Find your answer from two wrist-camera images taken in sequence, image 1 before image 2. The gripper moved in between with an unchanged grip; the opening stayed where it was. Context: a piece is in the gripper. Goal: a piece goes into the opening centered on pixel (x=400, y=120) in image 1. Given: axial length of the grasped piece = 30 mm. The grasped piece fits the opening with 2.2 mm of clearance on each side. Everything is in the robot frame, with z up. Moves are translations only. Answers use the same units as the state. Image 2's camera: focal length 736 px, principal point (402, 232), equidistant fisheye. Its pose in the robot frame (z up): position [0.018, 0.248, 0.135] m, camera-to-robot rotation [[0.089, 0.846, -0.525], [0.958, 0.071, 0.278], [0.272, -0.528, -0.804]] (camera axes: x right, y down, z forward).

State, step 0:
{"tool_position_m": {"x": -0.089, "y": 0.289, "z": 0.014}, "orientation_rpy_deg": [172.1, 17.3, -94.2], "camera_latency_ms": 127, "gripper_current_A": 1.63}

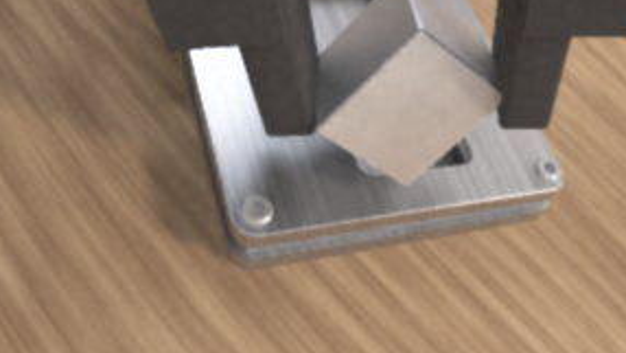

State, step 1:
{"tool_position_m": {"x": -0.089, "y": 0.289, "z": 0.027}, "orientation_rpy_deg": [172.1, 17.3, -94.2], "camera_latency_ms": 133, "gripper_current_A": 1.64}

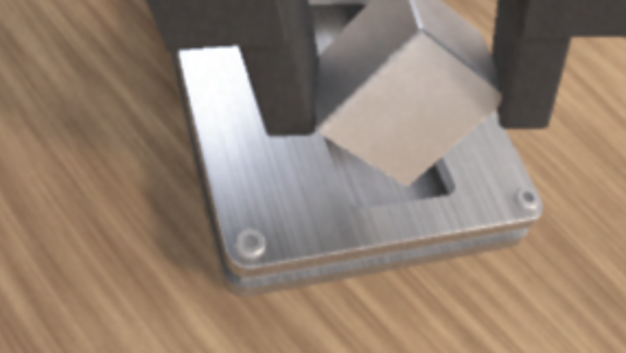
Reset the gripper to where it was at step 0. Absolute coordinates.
{"x": -0.089, "y": 0.289, "z": 0.014}

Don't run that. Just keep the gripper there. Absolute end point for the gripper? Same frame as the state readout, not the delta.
{"x": -0.089, "y": 0.289, "z": 0.027}
